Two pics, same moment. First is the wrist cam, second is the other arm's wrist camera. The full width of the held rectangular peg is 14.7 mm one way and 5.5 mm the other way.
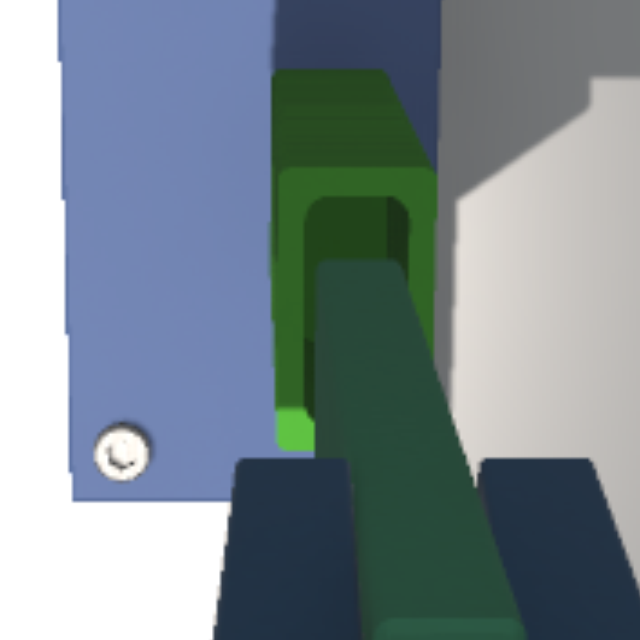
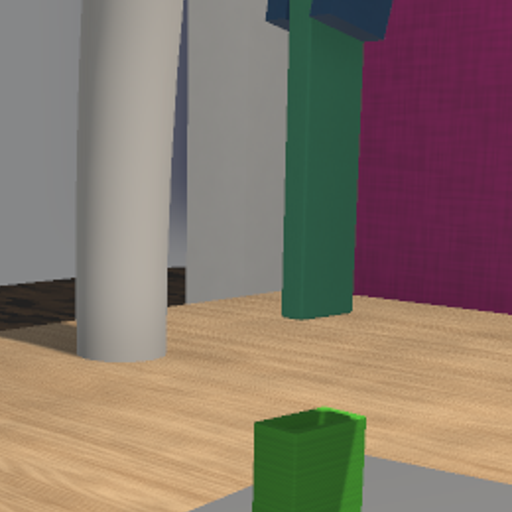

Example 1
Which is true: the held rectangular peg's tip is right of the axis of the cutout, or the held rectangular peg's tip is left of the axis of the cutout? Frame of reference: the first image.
Left
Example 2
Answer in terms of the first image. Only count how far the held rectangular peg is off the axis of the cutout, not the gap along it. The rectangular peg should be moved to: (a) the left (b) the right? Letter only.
b
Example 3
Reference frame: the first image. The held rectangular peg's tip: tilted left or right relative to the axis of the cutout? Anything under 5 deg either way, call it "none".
none
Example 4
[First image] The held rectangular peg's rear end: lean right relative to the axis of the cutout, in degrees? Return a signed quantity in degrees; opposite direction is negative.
0
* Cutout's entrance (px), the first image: (355, 312)
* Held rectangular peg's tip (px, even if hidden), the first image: (357, 372)
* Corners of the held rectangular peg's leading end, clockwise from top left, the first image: (322, 265), (394, 265), (390, 476), (320, 476)
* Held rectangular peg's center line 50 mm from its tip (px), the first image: (406, 616)
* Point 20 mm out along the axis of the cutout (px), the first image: (368, 374)
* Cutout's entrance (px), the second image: (311, 419)
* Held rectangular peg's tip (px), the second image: (317, 315)
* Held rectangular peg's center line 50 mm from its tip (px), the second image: (327, 35)
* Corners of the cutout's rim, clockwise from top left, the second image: (266, 422), (325, 409), (354, 416), (295, 430)
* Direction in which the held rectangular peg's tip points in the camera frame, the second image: [0.00, 0.97, 0.26]
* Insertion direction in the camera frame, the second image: [-0.01, 0.97, 0.26]
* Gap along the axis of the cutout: 20.6 mm
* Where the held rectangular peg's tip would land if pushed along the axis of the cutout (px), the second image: (313, 420)
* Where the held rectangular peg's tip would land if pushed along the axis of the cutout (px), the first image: (345, 309)
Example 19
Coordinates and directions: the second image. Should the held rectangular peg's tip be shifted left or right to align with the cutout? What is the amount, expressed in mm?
Left, 0.4 mm
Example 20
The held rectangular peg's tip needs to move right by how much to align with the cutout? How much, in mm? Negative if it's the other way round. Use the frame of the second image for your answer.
-0.4
